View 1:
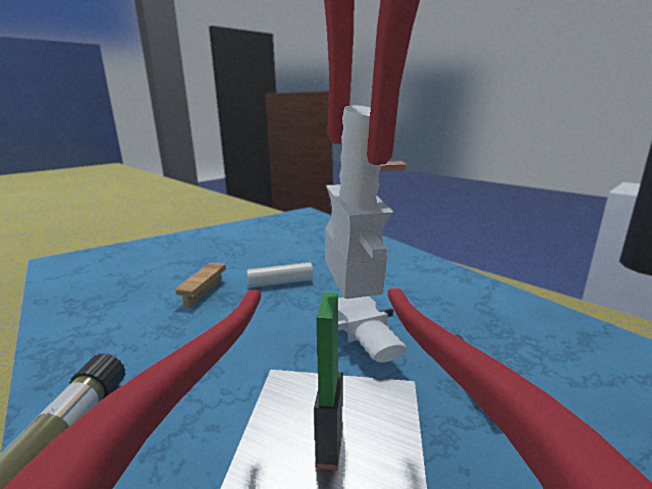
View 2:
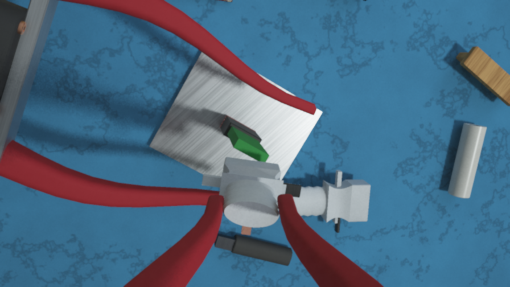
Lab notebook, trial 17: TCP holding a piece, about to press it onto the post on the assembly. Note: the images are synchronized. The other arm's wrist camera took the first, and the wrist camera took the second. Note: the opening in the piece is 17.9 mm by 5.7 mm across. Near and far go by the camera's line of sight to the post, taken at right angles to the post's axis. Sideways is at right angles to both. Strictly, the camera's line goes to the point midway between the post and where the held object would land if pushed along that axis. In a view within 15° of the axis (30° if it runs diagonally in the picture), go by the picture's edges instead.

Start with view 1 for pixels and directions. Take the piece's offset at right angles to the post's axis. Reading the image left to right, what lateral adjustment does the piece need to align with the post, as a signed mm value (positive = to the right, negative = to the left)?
-8.1 mm

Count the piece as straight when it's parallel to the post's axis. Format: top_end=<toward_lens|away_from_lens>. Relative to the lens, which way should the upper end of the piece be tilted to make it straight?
top_end=away_from_lens

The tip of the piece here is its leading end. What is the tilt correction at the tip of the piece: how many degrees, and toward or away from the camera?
7° toward the camera

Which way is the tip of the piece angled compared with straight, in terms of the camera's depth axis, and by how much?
Away from the camera, 7°

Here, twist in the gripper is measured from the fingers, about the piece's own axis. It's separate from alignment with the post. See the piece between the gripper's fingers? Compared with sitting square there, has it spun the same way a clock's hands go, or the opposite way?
It has spun the same way as a clock's hands, by 9°.

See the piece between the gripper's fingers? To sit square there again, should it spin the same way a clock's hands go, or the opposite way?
It should spin the opposite way to a clock's hands, by 9°.

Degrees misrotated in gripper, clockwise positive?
+9°

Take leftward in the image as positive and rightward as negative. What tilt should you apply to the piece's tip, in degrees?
-3°

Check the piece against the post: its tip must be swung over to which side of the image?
Right

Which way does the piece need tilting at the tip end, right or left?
Right

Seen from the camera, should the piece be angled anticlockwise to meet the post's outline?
No

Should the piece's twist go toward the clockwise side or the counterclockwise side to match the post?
clockwise

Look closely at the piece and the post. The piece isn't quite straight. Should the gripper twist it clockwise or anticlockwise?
clockwise

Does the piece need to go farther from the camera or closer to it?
Closer to the camera, by 1.6 mm.

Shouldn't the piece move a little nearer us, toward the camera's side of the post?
Yes
